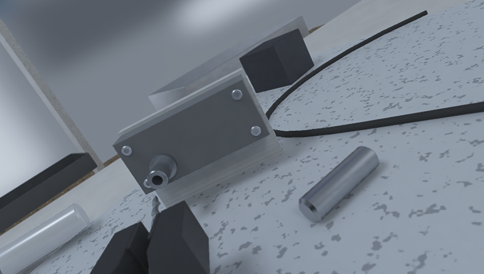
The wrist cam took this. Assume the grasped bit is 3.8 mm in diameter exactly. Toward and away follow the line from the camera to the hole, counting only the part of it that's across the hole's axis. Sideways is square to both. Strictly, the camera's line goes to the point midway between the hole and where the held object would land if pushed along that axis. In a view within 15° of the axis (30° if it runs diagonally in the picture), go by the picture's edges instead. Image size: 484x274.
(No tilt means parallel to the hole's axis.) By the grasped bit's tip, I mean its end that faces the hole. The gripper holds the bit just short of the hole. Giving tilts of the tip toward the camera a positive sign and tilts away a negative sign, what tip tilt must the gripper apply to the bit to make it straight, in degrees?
+9°
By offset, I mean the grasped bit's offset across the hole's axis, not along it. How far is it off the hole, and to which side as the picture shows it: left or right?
3.0 mm to the right
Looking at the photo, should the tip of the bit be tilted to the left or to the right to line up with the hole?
To the right.
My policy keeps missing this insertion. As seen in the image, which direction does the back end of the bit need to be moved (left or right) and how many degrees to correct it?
Left, 8 degrees
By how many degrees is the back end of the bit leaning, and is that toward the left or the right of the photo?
8°, toward the right.
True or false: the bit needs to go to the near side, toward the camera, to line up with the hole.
True
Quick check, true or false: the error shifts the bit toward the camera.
False
